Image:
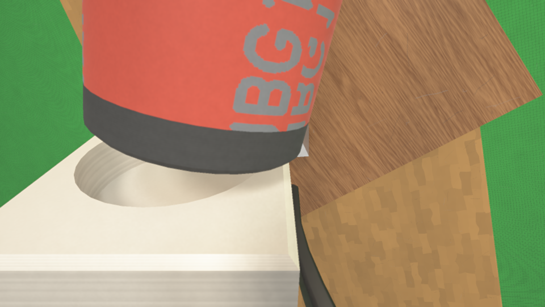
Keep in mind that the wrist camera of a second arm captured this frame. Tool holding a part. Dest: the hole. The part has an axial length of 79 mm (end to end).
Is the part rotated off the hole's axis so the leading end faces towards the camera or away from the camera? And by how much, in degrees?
Towards, 3 degrees

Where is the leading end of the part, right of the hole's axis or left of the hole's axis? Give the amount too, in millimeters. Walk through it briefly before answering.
Leading end at (202, 130), hole at (178, 150)
Gap along the axis ≈ 11.6 mm
Pushed straight in, it lands at (206, 161)
Its miss has a component of 25.7 px right
Scale that way ≈ 2.93 px/mm
Offset = 25.7 / 2.93 = 8.8 mm
Final answer: Right, 8.8 mm

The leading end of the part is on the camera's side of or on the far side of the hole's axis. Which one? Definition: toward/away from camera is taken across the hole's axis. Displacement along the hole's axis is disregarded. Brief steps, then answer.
Leading end at (202, 130), hole at (178, 150)
Gap along the axis ≈ 11.6 mm
Pushed straight in, it lands at (206, 161)
Its miss has a component of 14.6 px towards the camera
Scale that way ≈ 1.29 px/mm
Offset = 14.6 / 1.29 = 11.3 mm
Final answer: Camera's side

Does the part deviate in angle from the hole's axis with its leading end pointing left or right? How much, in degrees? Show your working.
Leading end at (202, 130)
30 mm back along its center line: (216, 32)
If it were straight, that would be at (189, 29)
The difference has a component of 26.5 px right
At about 3.62 px/mm, that's 26.5 / 3.62 = 7.3 mm
Its tail end leans asin(7.3 / 30) = 14° that way, so its leading end points left
Final answer: Left, 14 degrees
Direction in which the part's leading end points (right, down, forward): [-0.22, 0.91, 0.35]
